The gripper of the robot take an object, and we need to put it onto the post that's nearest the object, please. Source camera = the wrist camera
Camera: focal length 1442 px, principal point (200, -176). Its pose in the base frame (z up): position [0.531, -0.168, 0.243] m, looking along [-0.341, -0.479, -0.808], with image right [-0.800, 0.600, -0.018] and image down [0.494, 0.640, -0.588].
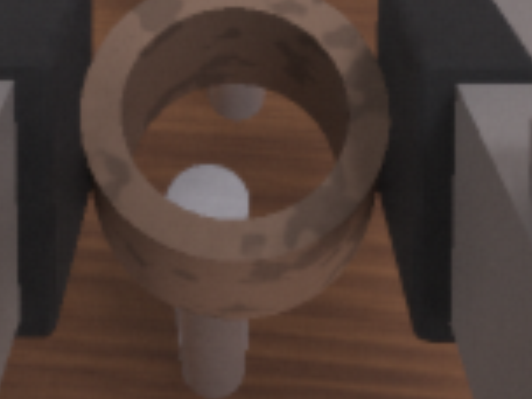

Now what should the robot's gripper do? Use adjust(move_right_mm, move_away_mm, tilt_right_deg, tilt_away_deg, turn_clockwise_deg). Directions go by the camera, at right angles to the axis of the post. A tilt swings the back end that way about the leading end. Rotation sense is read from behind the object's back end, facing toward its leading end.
adjust(-2.2, -1.7, 0, 0, 0)
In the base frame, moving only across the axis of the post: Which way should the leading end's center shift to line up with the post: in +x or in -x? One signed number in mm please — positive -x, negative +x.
-2.8
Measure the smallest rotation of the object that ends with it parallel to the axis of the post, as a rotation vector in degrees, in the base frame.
[0, 0, 0]
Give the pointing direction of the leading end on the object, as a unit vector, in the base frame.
[0.00, -0.01, -1.00]
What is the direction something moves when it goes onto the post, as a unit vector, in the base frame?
[0.00, 0.00, -1.00]
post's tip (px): (207, 204)
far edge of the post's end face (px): (206, 164)
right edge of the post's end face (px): (249, 203)
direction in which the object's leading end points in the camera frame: [0.01, 0.59, 0.81]
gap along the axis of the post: 1.1 mm
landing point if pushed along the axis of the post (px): (233, 184)
